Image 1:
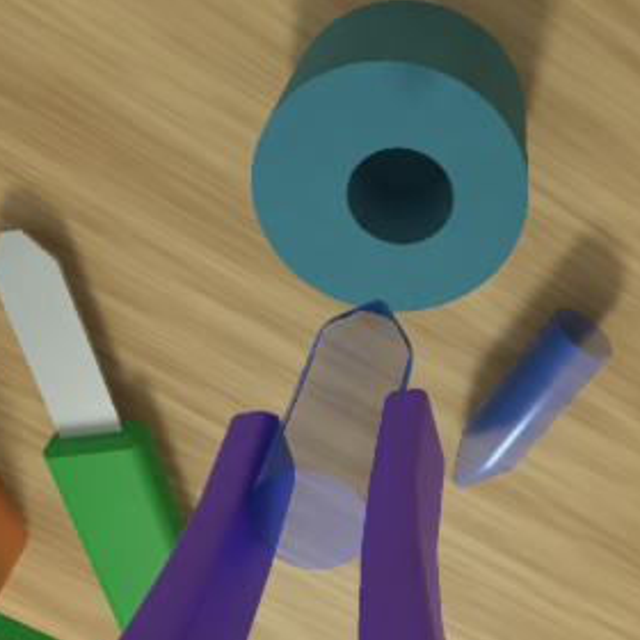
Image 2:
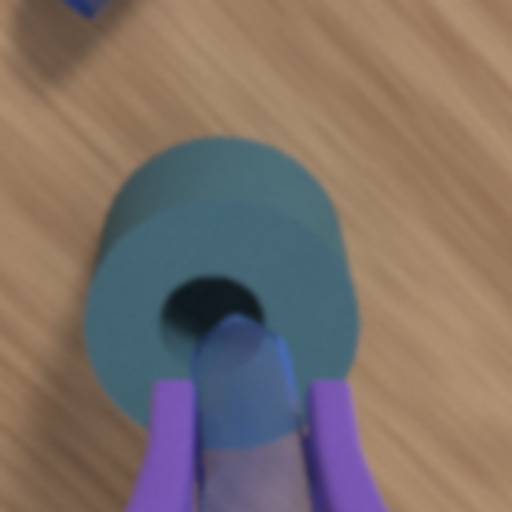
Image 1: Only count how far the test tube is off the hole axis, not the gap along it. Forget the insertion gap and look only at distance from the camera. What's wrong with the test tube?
Too far from the camera.
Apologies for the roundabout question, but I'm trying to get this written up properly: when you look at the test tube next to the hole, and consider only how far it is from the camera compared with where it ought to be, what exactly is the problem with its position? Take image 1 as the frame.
It's too far from the camera
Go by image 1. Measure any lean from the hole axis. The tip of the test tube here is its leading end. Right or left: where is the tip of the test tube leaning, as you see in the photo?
right
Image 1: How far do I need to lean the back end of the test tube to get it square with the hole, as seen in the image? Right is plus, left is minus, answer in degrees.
3°
